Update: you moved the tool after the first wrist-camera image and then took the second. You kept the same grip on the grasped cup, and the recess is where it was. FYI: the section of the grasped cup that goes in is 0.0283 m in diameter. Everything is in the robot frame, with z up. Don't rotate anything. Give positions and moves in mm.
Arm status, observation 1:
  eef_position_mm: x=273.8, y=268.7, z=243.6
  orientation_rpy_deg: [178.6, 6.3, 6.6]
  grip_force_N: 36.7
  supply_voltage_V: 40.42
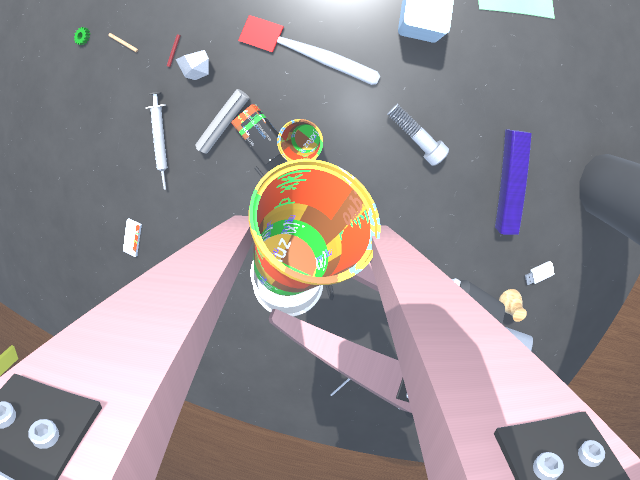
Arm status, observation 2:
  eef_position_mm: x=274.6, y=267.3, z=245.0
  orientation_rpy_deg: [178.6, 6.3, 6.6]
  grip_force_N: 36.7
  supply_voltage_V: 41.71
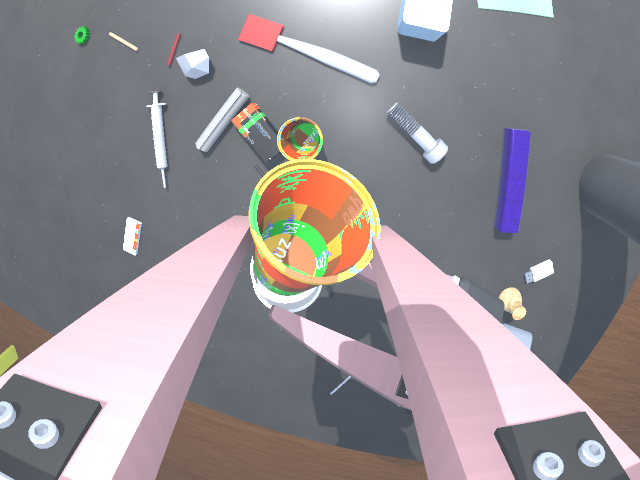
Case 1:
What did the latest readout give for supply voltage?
41.71 V

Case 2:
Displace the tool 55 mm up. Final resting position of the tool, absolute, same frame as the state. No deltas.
x=274.6, y=267.3, z=300.0
